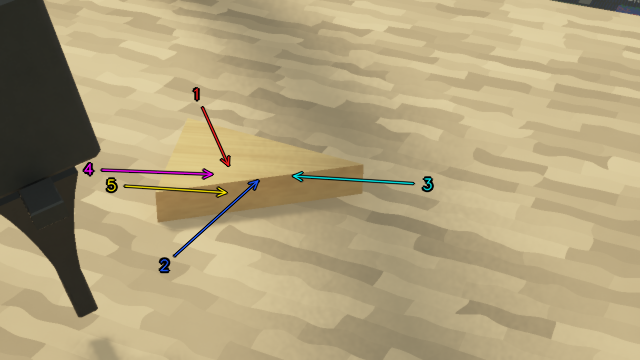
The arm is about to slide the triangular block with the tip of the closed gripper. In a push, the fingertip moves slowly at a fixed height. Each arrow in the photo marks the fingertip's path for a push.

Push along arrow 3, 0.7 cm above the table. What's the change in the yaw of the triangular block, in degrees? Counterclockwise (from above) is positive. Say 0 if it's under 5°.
0
